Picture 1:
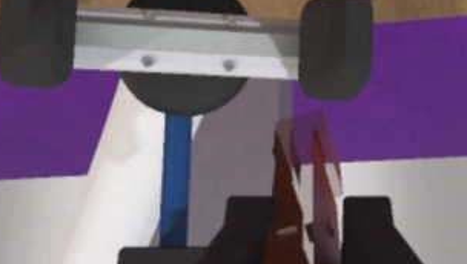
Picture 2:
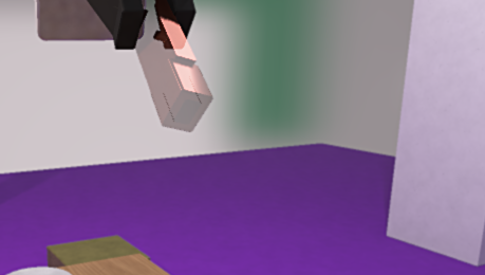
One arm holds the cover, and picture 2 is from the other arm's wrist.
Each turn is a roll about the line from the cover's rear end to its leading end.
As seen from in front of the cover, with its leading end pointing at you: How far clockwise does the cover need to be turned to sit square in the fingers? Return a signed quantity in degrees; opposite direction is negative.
-17

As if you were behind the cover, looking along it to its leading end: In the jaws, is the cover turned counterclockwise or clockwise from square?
Counterclockwise

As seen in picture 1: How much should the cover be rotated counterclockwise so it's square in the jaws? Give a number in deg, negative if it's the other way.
-17
